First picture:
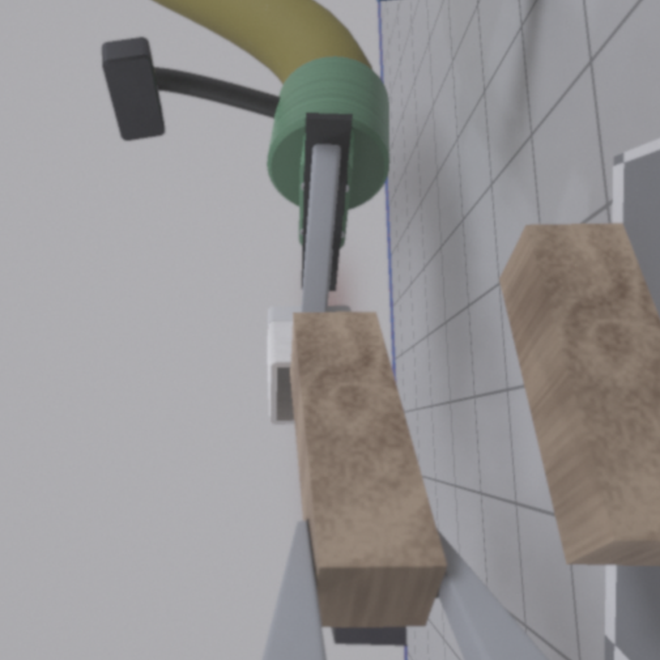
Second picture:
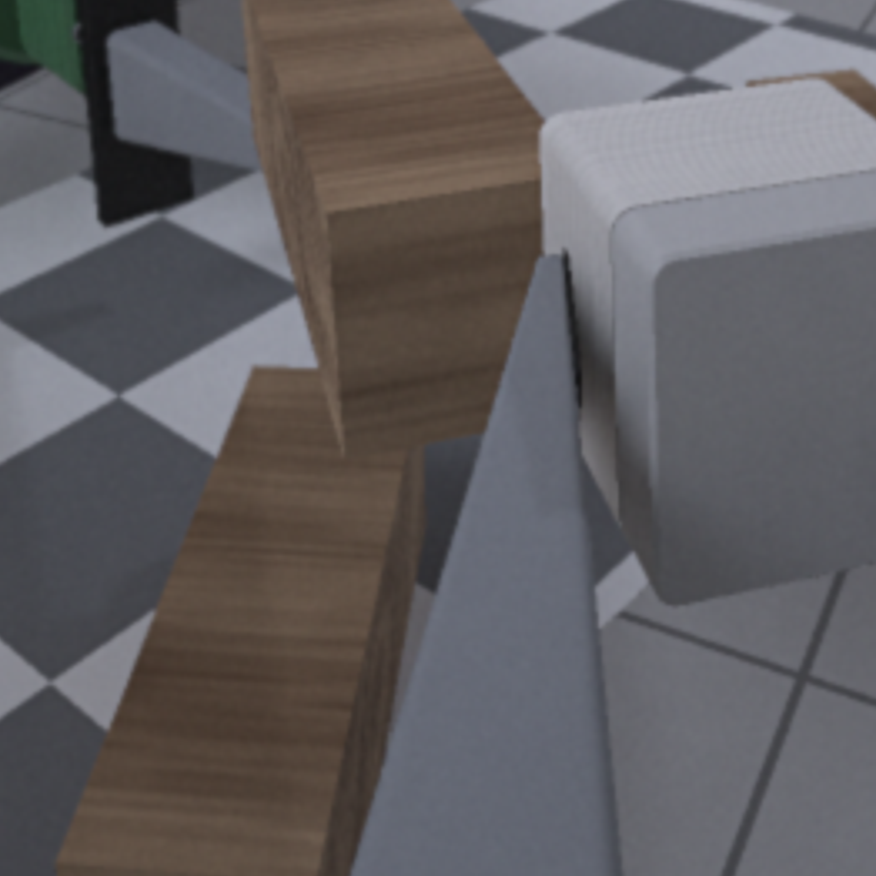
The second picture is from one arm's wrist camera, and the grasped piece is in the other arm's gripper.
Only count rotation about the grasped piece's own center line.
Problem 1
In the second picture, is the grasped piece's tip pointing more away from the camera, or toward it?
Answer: toward

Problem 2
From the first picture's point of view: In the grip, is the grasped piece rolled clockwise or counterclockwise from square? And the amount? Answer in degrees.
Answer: 0°
